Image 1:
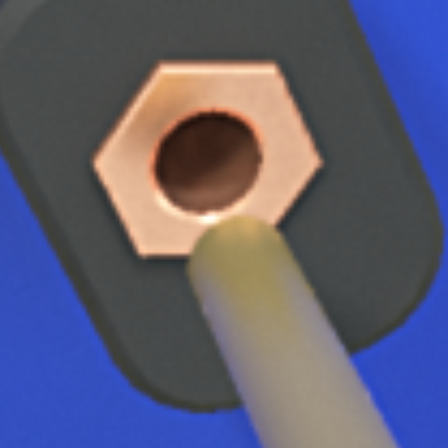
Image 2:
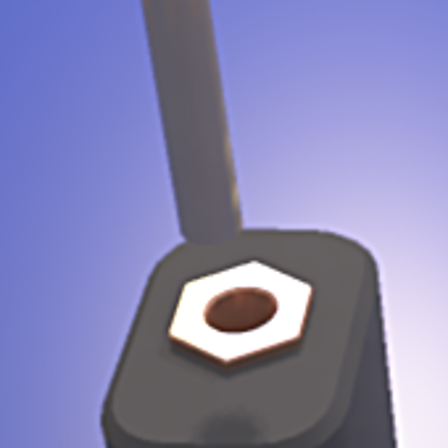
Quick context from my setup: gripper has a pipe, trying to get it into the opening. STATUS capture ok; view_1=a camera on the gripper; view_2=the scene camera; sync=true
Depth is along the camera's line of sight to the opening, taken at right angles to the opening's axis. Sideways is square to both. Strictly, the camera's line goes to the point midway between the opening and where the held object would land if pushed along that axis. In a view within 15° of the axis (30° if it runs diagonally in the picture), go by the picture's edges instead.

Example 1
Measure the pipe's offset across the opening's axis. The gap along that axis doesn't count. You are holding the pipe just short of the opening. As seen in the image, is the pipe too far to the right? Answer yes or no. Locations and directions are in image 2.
No
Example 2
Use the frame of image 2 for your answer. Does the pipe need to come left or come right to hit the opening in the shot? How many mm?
Right, 2.0 mm
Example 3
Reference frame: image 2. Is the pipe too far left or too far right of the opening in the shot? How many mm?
Left, 2.0 mm
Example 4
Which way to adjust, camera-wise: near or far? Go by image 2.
Far.
